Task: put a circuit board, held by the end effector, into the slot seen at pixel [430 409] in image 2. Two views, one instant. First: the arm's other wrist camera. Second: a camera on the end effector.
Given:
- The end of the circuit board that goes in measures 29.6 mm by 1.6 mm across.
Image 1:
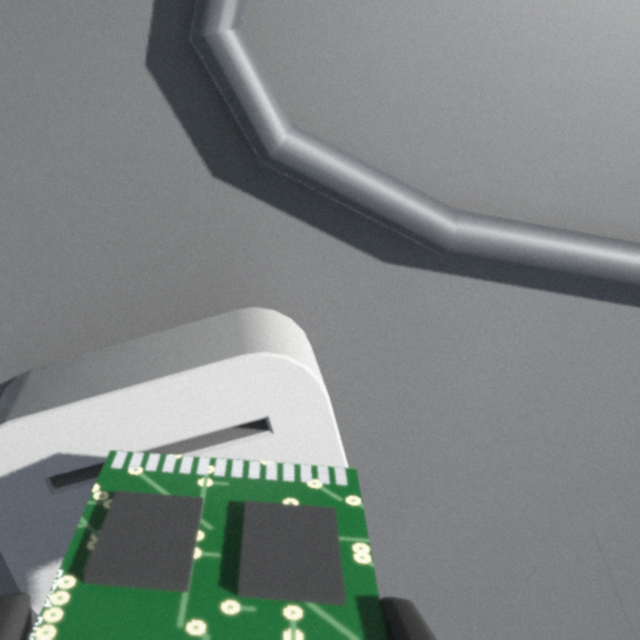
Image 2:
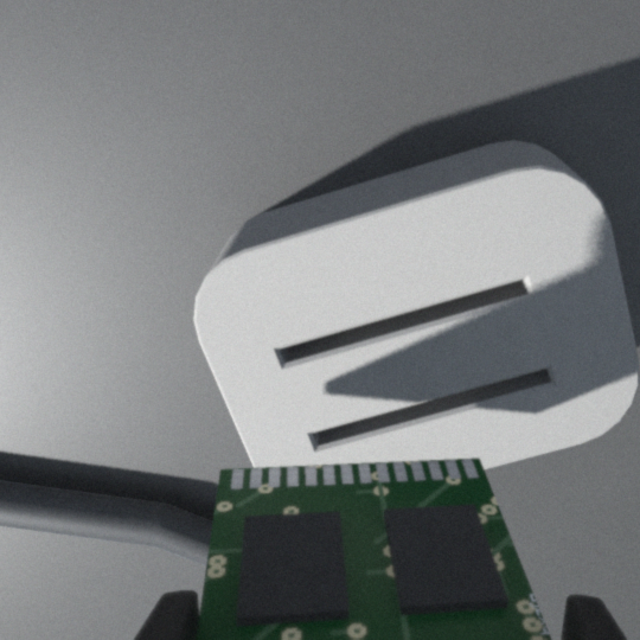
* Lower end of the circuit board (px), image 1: [231, 463]
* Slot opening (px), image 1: [157, 456]
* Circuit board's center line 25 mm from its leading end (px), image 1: [213, 614]
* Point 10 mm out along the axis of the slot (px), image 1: [153, 501]
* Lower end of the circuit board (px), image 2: [352, 468]
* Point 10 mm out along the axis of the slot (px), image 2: [436, 455]
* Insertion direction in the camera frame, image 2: [-0.02, -0.36, 0.93]
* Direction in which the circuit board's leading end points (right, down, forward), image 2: [-0.12, -0.38, 0.92]
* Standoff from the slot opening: 7.3 mm
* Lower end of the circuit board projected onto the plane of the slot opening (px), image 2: [354, 434]
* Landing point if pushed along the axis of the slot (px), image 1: [229, 432]
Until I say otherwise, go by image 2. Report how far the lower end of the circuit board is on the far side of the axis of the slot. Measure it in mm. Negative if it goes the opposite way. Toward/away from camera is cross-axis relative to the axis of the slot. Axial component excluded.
+3.1
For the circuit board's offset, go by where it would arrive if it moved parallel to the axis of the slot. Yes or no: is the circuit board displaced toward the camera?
No
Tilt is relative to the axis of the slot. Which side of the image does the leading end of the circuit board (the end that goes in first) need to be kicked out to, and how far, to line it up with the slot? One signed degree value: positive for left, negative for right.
-6°
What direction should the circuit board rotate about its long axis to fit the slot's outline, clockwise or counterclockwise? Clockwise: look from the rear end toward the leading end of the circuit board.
Counterclockwise
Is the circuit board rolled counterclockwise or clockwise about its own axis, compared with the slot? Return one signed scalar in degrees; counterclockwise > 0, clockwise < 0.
-19
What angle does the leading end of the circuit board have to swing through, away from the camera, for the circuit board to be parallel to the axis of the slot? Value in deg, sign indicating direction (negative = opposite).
+1
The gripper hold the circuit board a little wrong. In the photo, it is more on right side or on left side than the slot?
Left side
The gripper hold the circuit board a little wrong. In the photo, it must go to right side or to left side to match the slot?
Right side
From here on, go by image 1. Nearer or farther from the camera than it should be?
nearer
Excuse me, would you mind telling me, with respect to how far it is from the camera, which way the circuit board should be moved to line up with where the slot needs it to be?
Farther from the camera
